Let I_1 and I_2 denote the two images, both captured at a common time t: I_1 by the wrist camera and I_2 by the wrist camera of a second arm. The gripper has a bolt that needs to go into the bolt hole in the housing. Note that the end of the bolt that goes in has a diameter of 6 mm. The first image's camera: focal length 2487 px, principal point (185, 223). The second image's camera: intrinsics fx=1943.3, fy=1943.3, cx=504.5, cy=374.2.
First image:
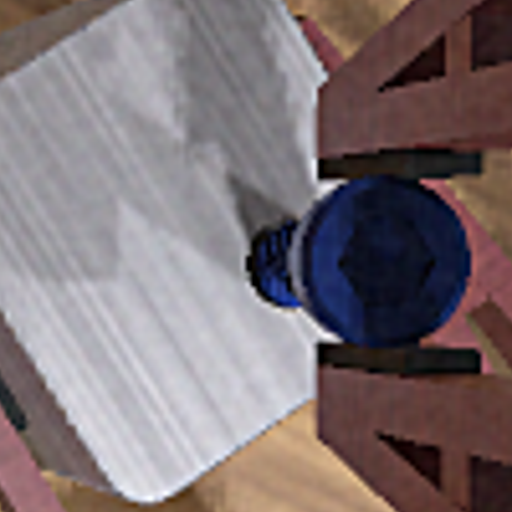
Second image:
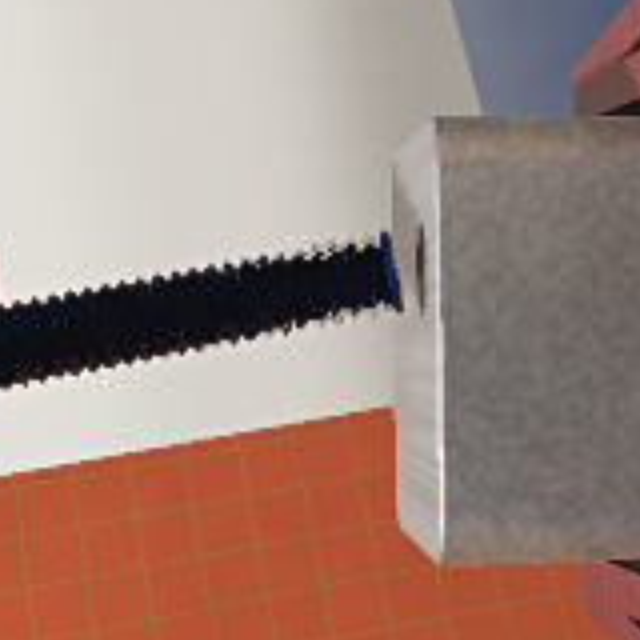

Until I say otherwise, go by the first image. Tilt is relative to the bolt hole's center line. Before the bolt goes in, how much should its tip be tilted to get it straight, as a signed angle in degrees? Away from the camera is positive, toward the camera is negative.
-12°

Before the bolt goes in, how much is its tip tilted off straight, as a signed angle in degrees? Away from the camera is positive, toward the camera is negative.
+12°
